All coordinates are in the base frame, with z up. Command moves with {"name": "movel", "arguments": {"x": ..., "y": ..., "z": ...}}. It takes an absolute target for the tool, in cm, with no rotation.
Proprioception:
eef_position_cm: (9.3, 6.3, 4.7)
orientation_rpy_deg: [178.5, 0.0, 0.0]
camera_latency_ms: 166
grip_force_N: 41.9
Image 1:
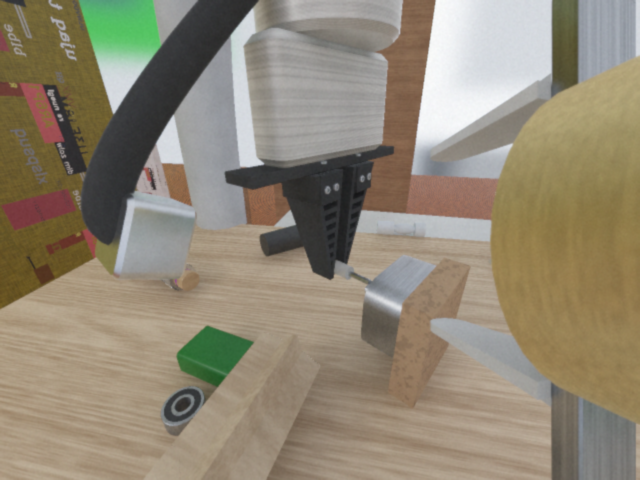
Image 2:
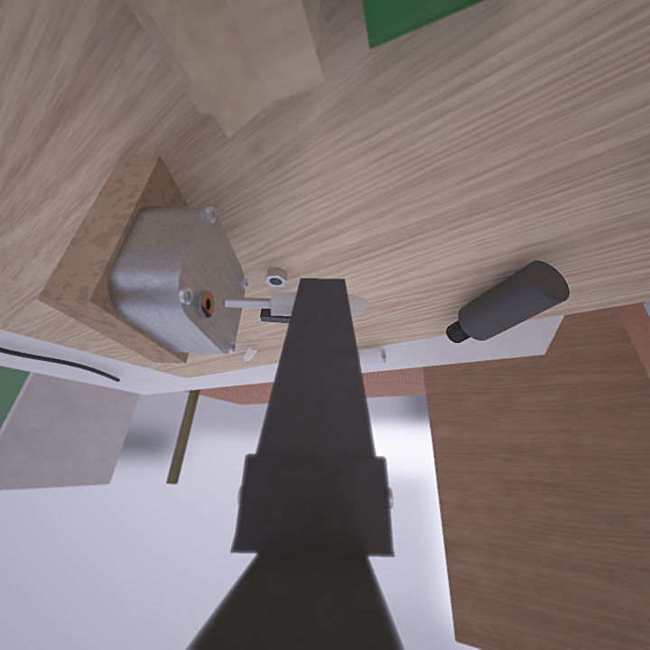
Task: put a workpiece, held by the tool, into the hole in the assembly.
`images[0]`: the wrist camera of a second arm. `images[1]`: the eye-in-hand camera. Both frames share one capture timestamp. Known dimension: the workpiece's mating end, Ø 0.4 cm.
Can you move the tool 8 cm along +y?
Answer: {"name": "movel", "arguments": {"x": 9.3, "y": 14.3, "z": 4.7}}
